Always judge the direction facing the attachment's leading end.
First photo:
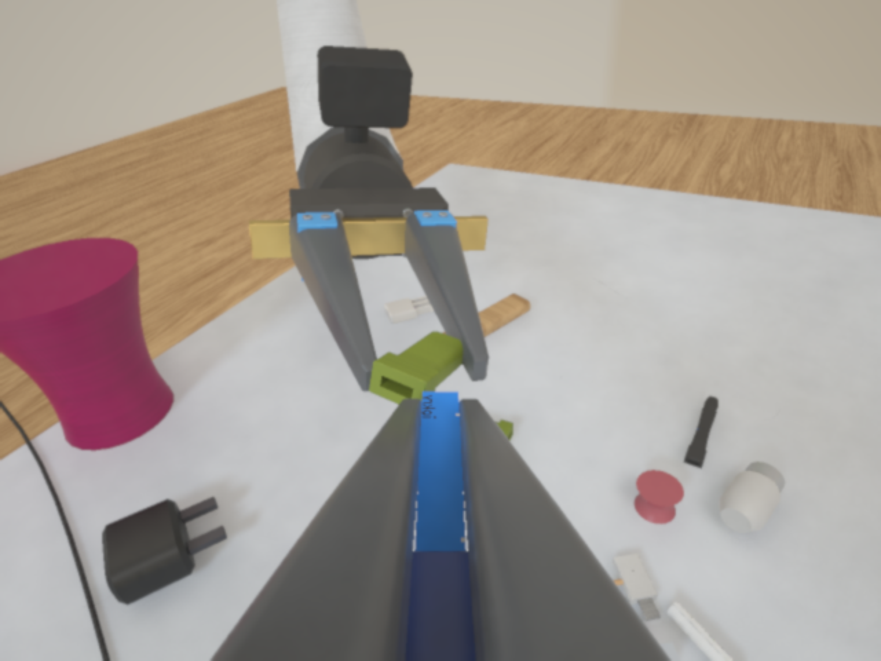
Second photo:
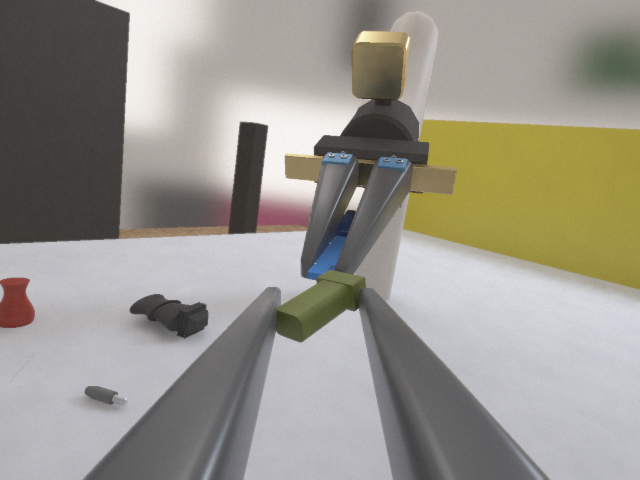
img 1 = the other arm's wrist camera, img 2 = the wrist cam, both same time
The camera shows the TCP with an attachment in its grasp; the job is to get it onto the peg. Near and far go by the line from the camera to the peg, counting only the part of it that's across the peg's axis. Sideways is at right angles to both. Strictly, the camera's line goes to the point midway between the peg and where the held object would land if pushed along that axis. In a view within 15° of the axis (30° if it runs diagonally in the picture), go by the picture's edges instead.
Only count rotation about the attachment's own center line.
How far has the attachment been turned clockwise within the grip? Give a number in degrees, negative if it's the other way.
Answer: 10
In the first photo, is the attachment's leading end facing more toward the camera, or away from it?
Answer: toward
